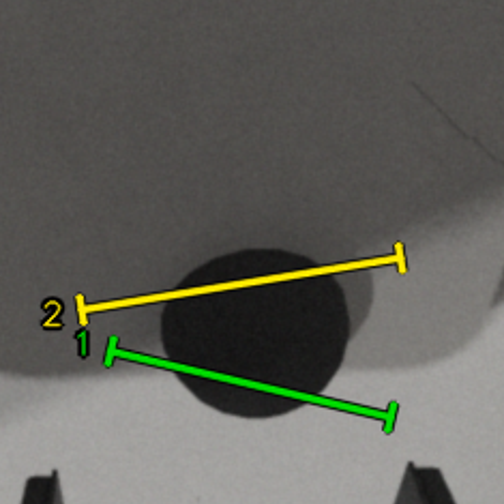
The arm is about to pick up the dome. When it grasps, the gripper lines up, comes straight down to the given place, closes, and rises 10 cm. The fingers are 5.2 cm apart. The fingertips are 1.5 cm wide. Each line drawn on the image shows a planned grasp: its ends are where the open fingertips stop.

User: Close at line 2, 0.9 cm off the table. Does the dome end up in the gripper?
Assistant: No.
